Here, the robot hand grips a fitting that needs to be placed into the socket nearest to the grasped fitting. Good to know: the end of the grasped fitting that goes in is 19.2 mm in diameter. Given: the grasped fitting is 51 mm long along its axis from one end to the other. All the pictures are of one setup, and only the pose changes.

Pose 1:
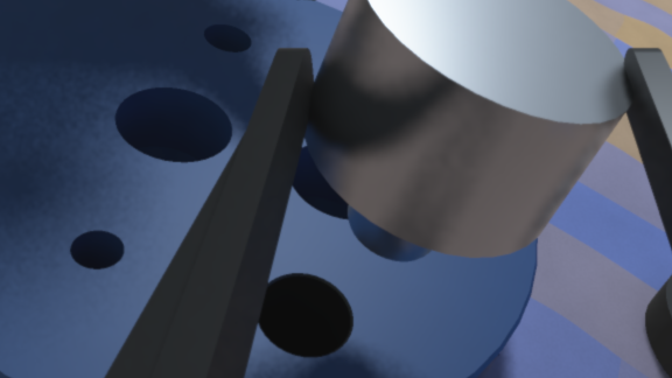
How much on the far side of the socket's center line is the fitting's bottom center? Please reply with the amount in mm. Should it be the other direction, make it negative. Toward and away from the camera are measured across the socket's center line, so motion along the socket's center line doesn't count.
8.7
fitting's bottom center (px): (391,225)

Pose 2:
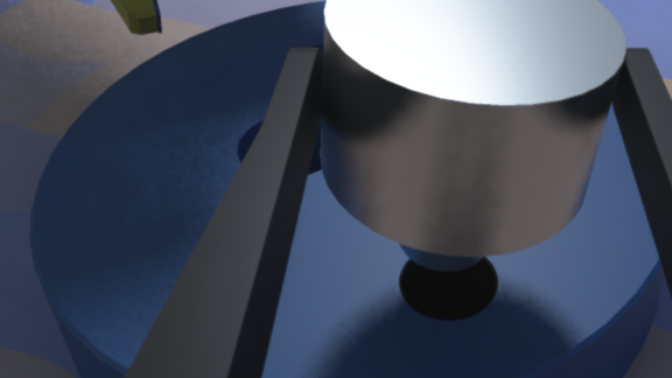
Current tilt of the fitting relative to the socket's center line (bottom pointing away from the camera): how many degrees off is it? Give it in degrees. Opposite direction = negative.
0
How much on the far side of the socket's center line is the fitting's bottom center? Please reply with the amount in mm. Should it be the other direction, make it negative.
1.9
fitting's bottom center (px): (442,237)

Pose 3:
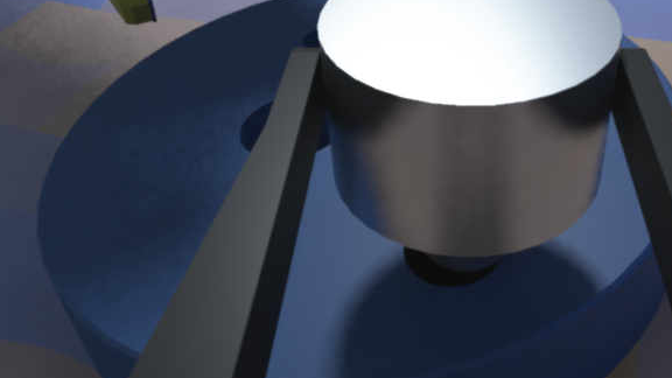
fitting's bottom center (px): (465,237)

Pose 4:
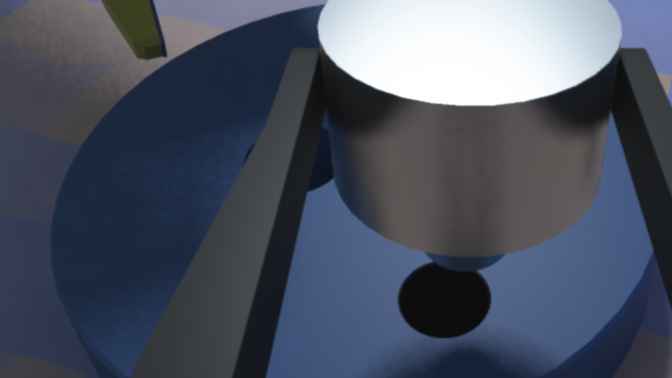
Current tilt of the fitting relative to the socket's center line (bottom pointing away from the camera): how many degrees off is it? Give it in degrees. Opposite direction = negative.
-4
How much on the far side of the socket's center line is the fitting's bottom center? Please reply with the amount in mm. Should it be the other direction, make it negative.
-1.3
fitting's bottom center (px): (465,237)

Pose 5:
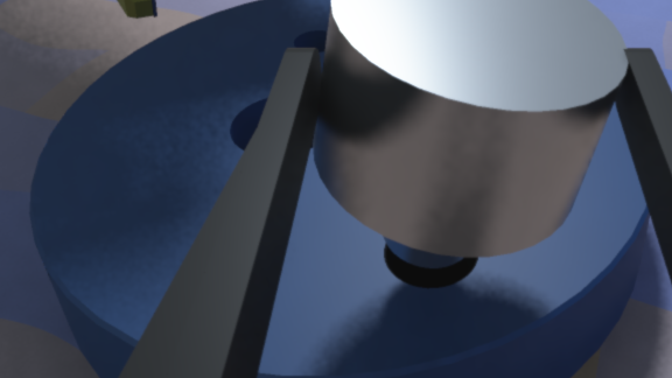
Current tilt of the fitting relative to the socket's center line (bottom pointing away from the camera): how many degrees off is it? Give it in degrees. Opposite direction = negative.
1
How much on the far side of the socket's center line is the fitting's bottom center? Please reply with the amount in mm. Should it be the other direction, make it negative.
-5.5
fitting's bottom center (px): (426,233)

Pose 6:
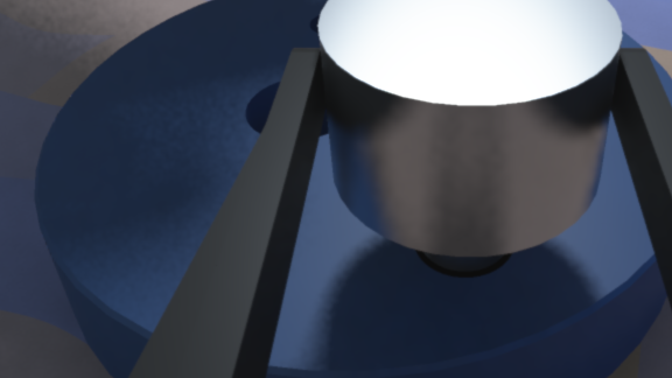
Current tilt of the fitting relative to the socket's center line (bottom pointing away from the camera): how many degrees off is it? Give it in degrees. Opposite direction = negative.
0
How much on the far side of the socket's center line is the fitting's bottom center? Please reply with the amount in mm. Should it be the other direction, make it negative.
0.1
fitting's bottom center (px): (463,237)

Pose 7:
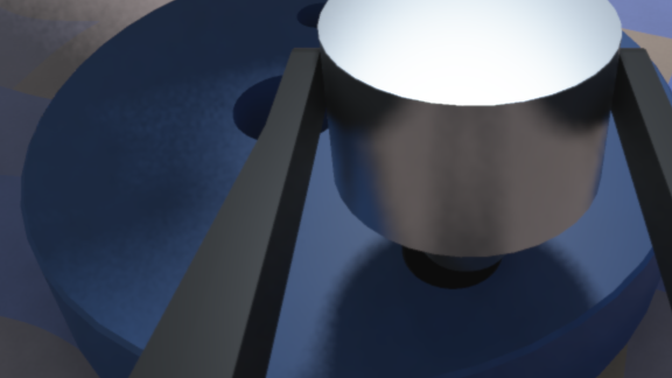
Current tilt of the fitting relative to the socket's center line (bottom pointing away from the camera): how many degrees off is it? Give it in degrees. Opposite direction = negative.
-3
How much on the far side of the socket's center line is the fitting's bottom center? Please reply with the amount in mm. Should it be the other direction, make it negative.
1.0
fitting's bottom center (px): (465,237)

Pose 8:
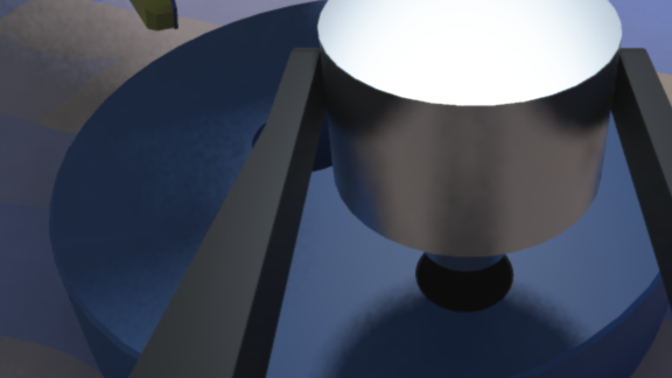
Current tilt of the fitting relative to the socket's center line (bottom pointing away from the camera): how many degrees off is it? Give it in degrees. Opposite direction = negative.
0
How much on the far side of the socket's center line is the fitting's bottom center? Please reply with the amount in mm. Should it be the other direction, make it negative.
0.0
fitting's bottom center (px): (465,237)
